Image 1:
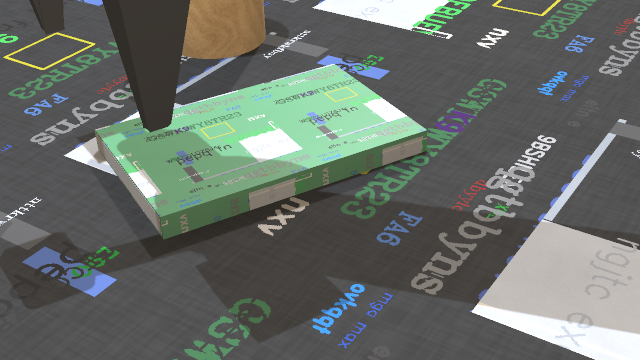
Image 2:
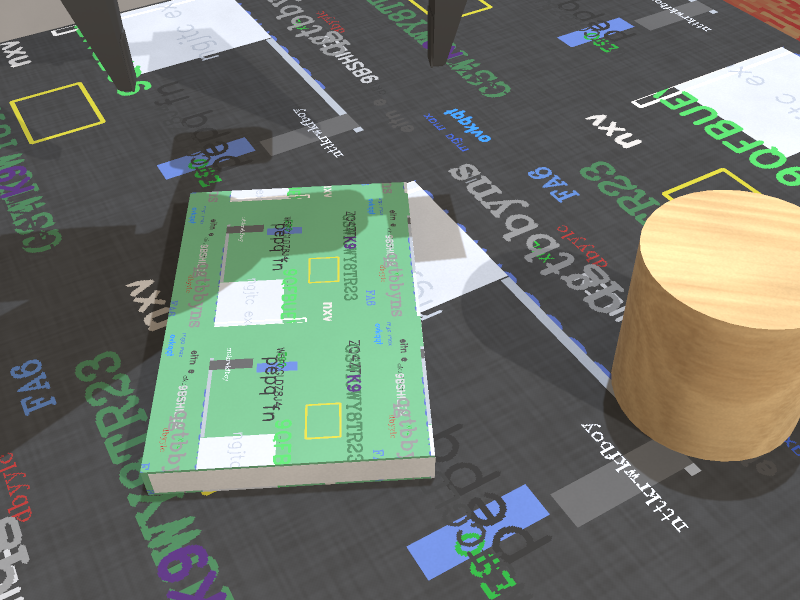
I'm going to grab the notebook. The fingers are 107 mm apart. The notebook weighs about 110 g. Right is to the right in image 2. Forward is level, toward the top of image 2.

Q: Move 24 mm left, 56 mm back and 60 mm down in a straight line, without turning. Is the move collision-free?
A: No.
